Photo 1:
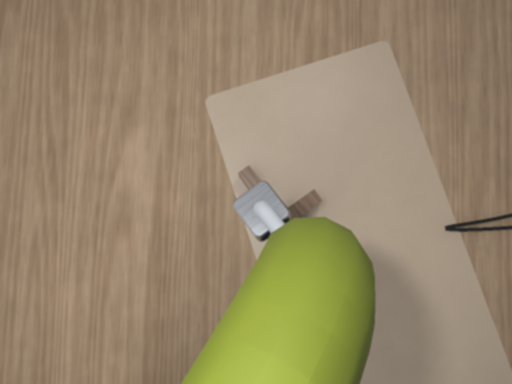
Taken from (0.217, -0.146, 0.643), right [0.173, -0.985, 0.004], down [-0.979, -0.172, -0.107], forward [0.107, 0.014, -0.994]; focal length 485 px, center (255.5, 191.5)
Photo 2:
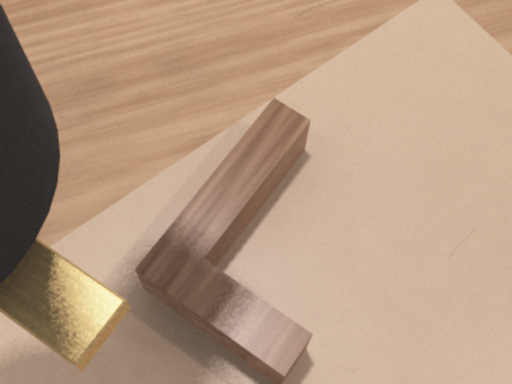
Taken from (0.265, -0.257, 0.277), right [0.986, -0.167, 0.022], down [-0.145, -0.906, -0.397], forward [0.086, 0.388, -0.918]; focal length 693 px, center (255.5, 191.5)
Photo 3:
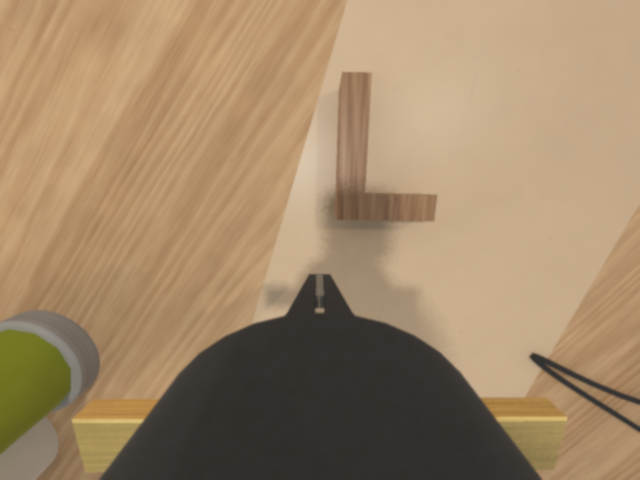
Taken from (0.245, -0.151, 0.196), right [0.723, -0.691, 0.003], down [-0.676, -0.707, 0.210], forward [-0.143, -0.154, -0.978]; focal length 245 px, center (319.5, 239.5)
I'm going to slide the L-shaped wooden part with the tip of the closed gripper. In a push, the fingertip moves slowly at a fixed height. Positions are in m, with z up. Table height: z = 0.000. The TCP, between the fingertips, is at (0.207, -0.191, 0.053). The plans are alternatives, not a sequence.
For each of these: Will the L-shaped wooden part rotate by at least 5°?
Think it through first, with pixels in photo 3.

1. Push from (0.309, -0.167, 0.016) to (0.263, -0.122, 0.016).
Center of mass: (366, 172)
Path: (402, 140) to (308, 138)
Looking along the push, its line passes 0.022 m right of the center of mass.
Pushing on the right turns it counterclockwise.
Answer: Yes

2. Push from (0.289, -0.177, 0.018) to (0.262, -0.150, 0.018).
Center of mass: (366, 172)
Path: (391, 171) to (336, 170)
Looking along the push, its line passes 0.001 m right of the center of mass.
That leaves almost no lever to turn it.
Answer: No

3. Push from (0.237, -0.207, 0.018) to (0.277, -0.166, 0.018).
Center of mass: (366, 172)
Path: (363, 249) to (367, 170)
The line of the push goes through the center of mass.
That leaves almost no lever to turn it.
Answer: No

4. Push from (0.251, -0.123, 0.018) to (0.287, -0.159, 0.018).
Center of mass: (366, 172)
Path: (298, 151) to (371, 152)
Looking along the push, its line passes 0.013 m left of the center of mass.
Pushing on the left turns it clockwise.
Answer: Yes

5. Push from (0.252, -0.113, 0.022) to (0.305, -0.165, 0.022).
Center of mass: (366, 172)
Path: (288, 137) to (399, 139)
Looking along the push, its line passes 0.021 m left of the center of mass.
Pushing on the left turns it clockwise.
Answer: Yes

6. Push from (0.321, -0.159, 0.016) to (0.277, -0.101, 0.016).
Center of mass: (366, 172)
Path: (408, 116) to (302, 98)
Looking along the push, its line passes 0.040 m right of the center of mass.
Pushing on the right turns it counterclockwise.
Answer: Yes

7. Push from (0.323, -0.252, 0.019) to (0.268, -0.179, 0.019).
Center of mass: (366, 172)
Path: (493, 214) to (369, 193)
Looking along the push, its line passes 0.014 m left of the center of mass.
Pushing on the left turns it clockwise.
Answer: Yes

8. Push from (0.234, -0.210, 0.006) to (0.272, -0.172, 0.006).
Center of mass: (366, 172)
Path: (360, 251) to (363, 182)
The line of the push goes through the center of mass.
That leaves almost no lever to turn it.
Answer: No
